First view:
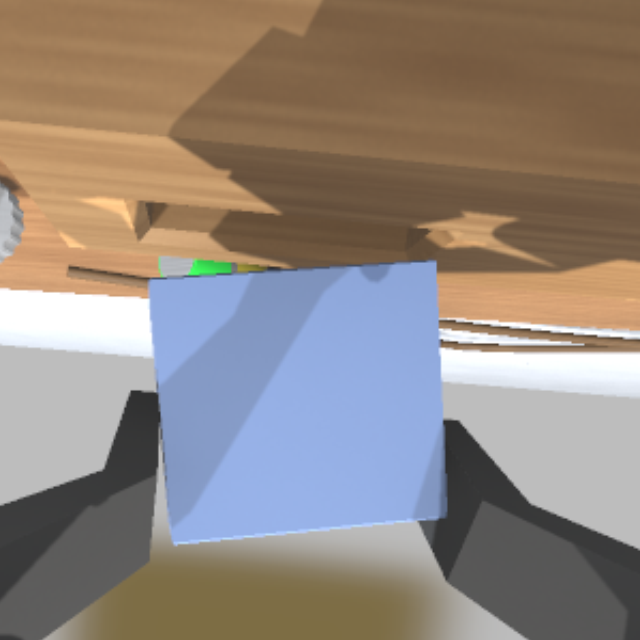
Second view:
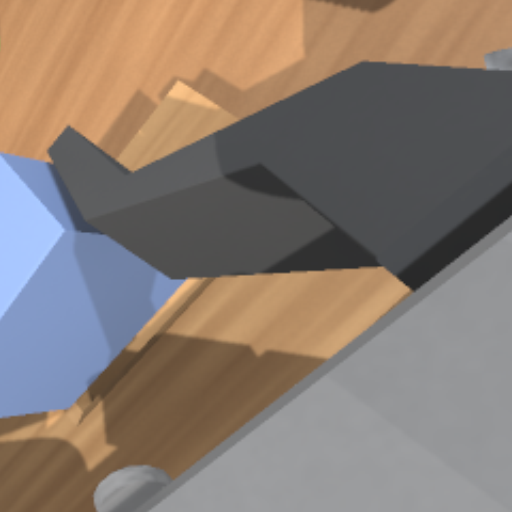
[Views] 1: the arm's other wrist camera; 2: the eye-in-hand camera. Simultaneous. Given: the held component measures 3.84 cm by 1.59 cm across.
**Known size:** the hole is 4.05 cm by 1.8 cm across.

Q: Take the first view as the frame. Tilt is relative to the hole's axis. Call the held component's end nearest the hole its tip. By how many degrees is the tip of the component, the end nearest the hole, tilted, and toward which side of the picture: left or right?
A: 10° to the left

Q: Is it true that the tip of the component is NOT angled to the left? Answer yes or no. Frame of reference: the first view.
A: no

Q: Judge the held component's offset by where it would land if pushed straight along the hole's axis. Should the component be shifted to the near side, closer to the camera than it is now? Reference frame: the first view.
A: No
